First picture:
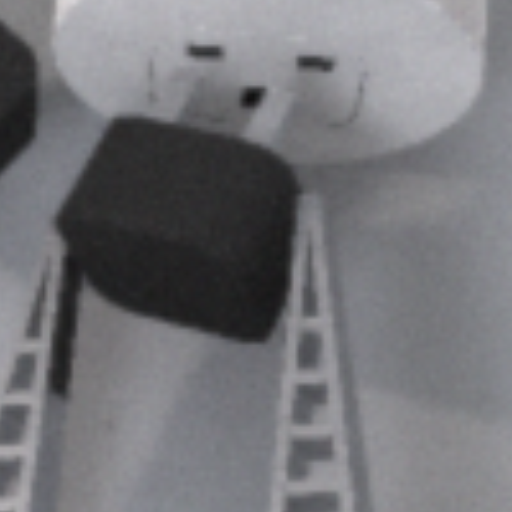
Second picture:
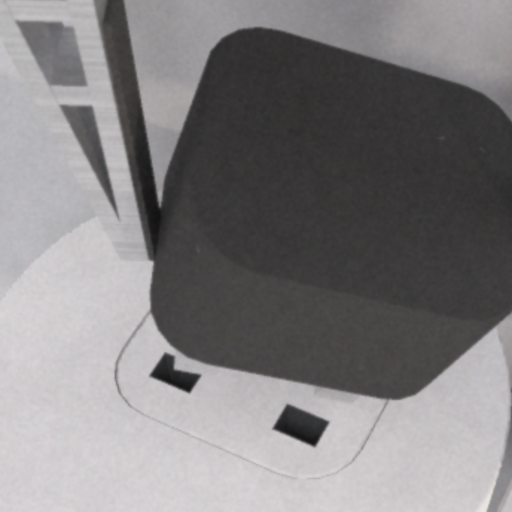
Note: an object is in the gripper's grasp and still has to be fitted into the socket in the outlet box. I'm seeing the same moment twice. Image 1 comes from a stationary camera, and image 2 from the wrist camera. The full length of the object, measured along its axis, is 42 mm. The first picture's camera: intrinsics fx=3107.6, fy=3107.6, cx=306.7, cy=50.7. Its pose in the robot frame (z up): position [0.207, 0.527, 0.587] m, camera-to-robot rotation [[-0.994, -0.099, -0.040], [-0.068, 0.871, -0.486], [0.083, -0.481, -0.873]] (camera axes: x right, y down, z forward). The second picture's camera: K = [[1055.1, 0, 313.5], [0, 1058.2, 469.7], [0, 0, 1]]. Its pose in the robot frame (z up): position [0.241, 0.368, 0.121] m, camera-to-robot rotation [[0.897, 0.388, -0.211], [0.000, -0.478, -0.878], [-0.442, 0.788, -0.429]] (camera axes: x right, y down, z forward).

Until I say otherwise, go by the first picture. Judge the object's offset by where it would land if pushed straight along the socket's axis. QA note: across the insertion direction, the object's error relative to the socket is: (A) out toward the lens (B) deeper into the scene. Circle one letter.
B

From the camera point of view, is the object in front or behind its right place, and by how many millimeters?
Behind, 2 mm

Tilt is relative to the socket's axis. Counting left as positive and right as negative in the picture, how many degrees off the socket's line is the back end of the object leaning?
22°

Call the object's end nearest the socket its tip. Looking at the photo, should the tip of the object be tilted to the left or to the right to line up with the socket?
To the left.

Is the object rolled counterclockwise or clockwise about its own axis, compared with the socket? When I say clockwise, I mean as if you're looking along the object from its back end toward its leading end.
Counterclockwise
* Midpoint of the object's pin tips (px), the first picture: (254, 113)
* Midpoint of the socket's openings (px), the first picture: (257, 80)
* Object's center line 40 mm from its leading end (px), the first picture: (164, 273)
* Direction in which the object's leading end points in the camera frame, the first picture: [0.43, -0.77, 0.47]
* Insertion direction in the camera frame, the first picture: [0.07, -0.87, 0.49]
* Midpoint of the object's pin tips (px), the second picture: (270, 320)
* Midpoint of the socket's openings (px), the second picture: (266, 353)
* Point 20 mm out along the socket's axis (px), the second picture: (260, 273)
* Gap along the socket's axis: 0.6 cm
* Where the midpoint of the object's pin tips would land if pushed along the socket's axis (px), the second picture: (271, 344)
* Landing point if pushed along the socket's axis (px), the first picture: (256, 85)

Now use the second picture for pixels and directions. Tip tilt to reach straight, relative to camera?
12° toward the camera.
